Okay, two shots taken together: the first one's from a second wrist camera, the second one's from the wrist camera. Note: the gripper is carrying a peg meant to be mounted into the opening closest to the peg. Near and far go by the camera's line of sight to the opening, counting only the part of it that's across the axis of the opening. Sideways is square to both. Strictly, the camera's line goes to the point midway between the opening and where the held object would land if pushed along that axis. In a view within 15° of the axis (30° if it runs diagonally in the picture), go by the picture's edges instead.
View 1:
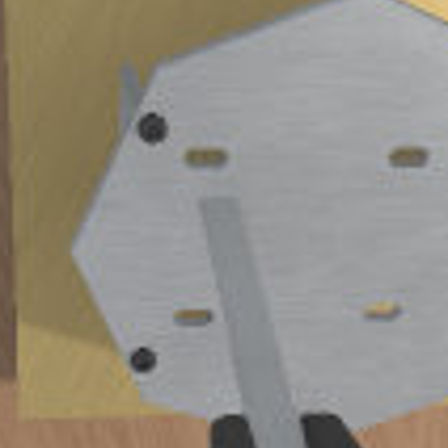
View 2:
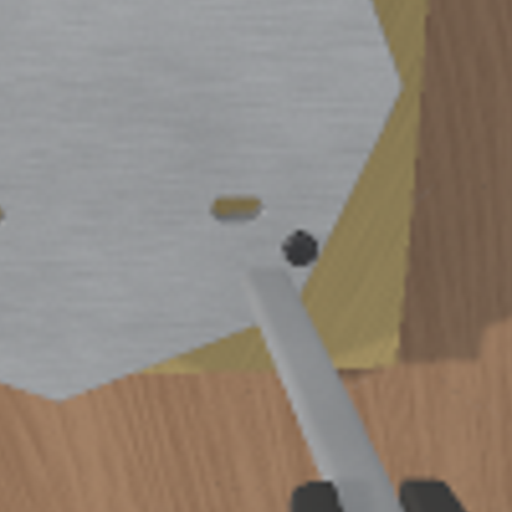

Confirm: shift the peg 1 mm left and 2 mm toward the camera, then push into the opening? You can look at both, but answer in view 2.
No. Swing the peg's back end 2.7° left, pivoting on its tip. Then make that move, and slide it straight in.
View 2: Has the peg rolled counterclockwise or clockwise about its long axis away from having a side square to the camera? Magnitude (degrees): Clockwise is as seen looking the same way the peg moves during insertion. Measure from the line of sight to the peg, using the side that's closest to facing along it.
Can't tell exactly from this view: somewhere between 35.0° clockwise and 6.0° clockwise. A closer look or another angle would help.
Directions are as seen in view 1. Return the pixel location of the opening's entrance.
[205, 158]
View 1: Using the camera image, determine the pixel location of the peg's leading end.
[219, 203]
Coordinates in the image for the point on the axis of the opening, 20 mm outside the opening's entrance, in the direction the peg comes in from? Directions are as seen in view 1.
[222, 204]
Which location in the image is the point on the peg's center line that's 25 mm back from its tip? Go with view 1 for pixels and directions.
[238, 277]
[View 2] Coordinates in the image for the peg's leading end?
[264, 279]
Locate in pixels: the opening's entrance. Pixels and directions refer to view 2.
[237, 209]
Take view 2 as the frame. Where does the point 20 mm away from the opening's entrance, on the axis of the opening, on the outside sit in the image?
[254, 259]
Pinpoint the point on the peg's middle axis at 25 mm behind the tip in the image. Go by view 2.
[298, 351]
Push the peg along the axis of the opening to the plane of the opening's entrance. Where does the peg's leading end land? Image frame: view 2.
[244, 220]
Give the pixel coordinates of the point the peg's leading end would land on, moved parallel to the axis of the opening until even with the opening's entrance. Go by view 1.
[200, 150]
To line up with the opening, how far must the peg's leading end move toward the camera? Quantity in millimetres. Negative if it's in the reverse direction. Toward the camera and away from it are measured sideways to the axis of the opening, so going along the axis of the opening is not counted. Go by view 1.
-2
